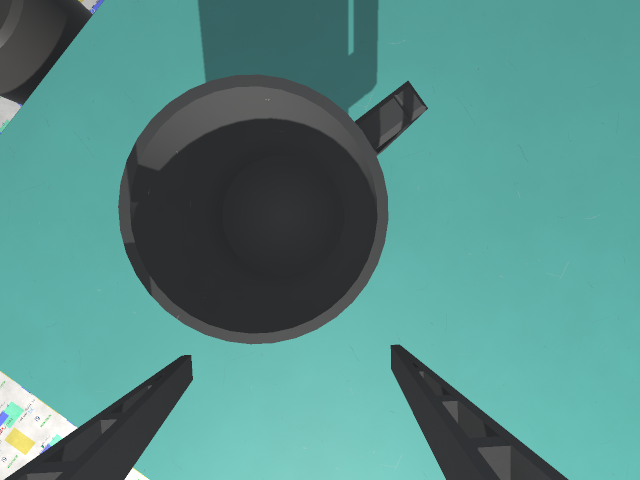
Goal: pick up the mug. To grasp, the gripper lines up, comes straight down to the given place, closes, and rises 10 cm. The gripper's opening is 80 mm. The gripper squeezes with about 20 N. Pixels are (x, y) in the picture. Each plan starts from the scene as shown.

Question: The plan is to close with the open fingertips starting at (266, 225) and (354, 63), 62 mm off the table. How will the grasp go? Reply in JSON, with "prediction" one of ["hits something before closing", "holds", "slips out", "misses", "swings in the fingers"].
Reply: {"prediction": "holds"}

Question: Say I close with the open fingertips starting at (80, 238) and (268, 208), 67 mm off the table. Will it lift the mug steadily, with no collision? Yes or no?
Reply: Yes

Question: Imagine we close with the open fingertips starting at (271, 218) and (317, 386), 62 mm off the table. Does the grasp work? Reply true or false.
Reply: true
